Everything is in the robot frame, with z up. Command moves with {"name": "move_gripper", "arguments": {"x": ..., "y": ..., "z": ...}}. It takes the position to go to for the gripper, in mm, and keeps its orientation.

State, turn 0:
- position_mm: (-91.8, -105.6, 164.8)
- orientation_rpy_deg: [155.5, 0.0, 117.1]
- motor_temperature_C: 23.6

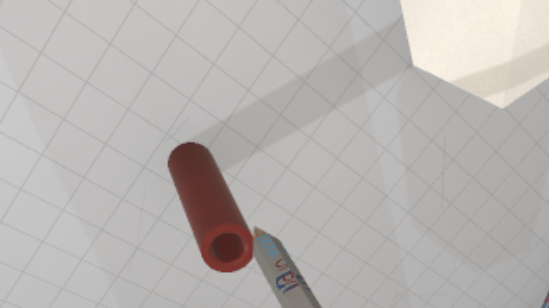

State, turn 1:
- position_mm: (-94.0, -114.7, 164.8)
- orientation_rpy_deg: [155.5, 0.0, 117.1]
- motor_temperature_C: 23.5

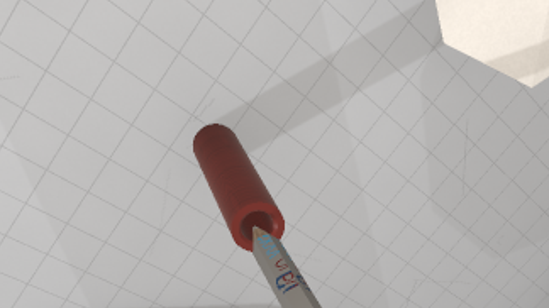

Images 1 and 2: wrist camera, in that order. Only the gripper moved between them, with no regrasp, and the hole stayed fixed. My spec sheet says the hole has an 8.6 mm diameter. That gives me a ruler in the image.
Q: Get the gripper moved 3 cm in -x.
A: {"name": "move_gripper", "arguments": {"x": -124.0, "y": -114.7, "z": 164.8}}
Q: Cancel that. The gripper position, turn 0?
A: (-91.8, -105.6, 164.8)
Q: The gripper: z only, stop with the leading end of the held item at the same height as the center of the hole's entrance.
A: {"name": "move_gripper", "arguments": {"x": -94.0, "y": -114.7, "z": 164.6}}
